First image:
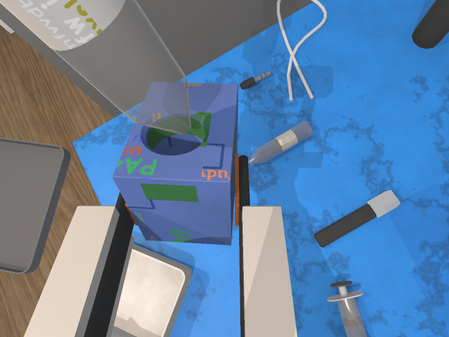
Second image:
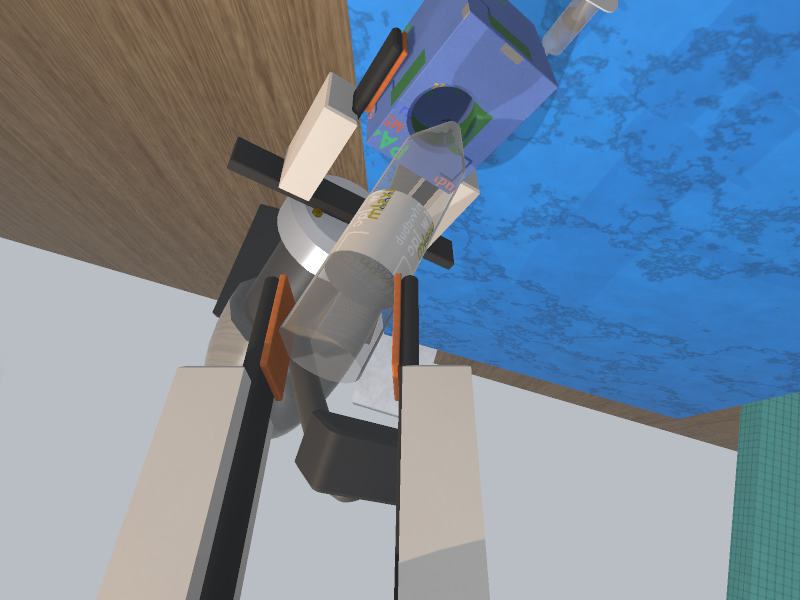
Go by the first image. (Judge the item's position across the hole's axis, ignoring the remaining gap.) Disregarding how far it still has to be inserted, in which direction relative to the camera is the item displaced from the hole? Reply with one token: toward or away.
toward
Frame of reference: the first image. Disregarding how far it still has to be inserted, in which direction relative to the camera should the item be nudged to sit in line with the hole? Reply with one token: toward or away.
away
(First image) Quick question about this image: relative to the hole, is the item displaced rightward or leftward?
It's displaced rightward.
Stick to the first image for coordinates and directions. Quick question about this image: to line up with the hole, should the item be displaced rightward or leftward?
It should be displaced leftward.
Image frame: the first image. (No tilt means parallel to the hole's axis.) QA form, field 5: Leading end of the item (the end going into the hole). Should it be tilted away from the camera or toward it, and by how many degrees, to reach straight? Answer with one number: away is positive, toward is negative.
-9°
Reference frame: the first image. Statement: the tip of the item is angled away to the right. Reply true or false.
true
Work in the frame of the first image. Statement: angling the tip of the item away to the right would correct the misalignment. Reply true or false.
false
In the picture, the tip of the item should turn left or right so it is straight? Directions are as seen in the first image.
left
